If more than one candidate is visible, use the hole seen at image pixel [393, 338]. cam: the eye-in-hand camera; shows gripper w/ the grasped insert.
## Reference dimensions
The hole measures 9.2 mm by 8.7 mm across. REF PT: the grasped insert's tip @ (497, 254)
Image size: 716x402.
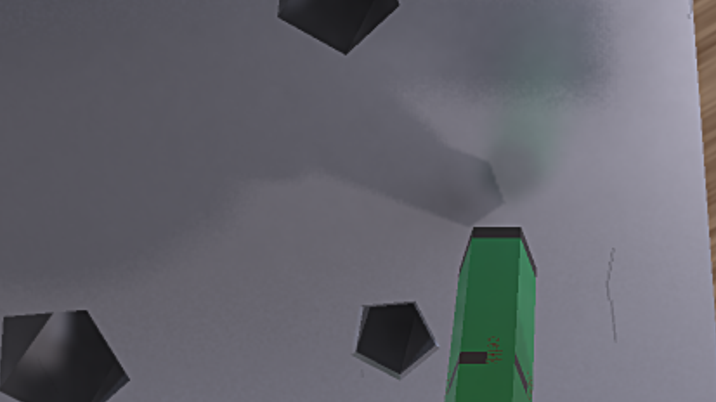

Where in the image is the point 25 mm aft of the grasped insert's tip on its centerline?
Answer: (488, 380)
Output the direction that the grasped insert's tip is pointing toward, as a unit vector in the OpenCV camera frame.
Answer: [0.00, -0.51, 0.86]
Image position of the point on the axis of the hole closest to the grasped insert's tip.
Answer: (379, 387)
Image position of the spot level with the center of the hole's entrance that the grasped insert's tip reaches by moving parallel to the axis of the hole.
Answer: (505, 211)
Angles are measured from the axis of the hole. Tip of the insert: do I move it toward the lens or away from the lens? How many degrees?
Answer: Away from the lens, 3.2°
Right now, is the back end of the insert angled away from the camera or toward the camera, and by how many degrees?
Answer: Away from the camera, 3.2 degrees
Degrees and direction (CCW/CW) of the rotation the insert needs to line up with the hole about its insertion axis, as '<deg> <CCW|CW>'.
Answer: 6.1 CCW
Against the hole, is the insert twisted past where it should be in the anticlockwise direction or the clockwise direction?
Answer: clockwise
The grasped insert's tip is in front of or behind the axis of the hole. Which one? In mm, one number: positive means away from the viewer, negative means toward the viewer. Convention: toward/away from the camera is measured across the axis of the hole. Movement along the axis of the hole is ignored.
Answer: -18.0
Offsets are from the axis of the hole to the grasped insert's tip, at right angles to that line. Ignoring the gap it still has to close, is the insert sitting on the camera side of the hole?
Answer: Yes
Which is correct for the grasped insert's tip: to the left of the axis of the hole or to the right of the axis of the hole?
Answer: right
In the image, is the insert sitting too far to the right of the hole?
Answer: Yes
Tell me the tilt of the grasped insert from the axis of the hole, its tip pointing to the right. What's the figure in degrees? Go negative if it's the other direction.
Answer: -2.7
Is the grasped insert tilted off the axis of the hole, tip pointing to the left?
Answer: yes
